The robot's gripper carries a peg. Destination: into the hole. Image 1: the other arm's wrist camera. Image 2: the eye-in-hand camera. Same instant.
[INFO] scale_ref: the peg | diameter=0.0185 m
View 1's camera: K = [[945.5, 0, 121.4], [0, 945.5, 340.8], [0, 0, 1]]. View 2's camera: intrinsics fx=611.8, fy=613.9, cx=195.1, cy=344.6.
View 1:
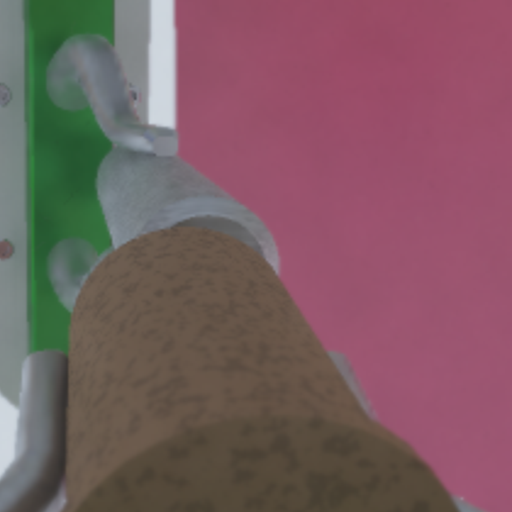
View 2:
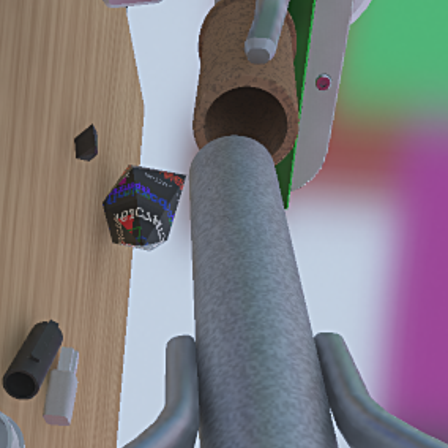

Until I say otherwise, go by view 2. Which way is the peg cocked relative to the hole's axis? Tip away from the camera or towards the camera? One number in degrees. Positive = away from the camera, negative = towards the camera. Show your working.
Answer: Tip at (231, 171)
50 mm back along its center line: (252, 335)
If it were straight, that would be at (223, 339)
The difference has a component of 3.9 px towards the camera
At about 4.32 px/mm, that's 3.9 / 4.32 = 0.9 mm
Its tail end leans asin(0.9 / 50) = 1° that way, so its tip points away from the camera
Final answer: 1
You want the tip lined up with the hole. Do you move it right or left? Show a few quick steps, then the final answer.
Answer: Tip at (231, 171), hole at (245, 127)
Gap along the axis ≈ 11.7 mm
Pushed straight in, it lands at (232, 143)
Its miss has a component of 12.4 px left
Scale that way ≈ 4.42 px/mm
Offset = 12.4 / 4.42 = 2.8 mm
Final answer: right
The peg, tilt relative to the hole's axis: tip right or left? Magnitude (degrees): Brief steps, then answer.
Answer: Tip at (231, 171)
50 mm back along its center line: (252, 335)
If it were straight, that would be at (223, 339)
The difference has a component of 29.5 px right
At about 6.26 px/mm, that's 29.5 / 6.26 = 4.7 mm
Its tail end leans asin(4.7 / 50) = 5° that way, so its tip points left
Final answer: left, 5°
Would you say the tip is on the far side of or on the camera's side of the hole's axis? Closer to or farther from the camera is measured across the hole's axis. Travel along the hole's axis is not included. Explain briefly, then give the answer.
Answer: View 2: tip at (231, 171), hole at (245, 127)
View 1: tip at (205, 276), hole at (181, 334)
Let g be the gap along the axis, d the offset away from view 2's camera, and s the offset to the right in view 2
s ≈ -2.8 mm
In view 2 it looks 8.9 mm out along the axis: 0.46 g + 0.89 d + 0.02 s = 8.9
In view 1 it looks 5.7 mm out along the axis: 0.38 g - 0.29 d - 0.88 s = 5.7
Solving: g = 11.6 mm, d = 4.1 mm
Final answer: far side
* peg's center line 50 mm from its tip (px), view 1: (161, 212)
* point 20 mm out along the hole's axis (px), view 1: (165, 277)
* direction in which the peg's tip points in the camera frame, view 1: [0.07, 0.28, -0.96]
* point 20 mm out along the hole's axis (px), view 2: (244, 176)
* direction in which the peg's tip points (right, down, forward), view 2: [-0.03, -0.72, 0.69]
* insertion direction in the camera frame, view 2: [0.07, -0.73, 0.68]
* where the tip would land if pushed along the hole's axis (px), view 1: (219, 310)
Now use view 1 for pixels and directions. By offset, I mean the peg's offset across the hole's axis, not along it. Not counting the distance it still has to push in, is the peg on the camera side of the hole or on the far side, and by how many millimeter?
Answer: On the camera side, 1.1 mm.
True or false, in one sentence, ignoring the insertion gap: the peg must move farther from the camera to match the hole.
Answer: True, it must move farther from the camera.
